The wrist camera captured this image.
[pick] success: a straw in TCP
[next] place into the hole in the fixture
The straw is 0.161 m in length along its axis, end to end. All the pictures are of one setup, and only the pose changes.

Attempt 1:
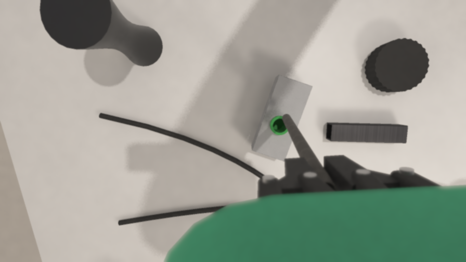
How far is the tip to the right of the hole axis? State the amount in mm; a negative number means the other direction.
+5.1
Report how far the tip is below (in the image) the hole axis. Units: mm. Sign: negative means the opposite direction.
-8.7

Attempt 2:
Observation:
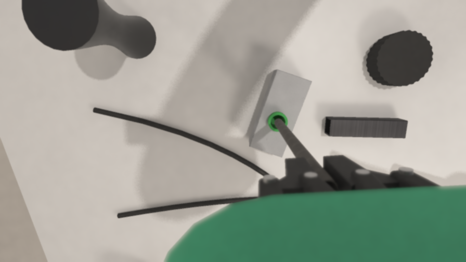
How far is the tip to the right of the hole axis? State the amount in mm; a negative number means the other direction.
0.0
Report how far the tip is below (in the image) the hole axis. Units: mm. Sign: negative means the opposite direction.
0.0

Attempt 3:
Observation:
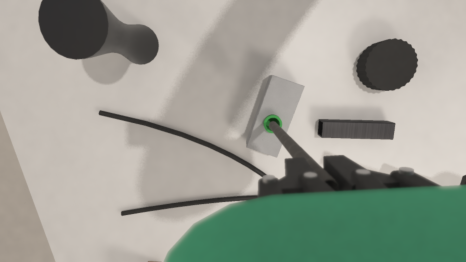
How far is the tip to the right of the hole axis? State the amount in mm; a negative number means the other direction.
-2.2
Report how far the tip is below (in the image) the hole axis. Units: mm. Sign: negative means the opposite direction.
-2.3

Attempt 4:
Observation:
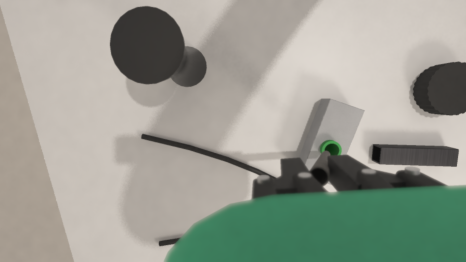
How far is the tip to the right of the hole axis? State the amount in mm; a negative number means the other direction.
-9.4
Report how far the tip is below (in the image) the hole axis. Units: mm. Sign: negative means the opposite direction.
+2.2

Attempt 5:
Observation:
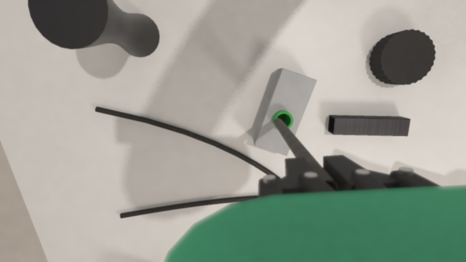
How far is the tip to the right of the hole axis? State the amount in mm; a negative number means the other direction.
-5.7
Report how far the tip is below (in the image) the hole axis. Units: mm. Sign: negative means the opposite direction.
+1.2
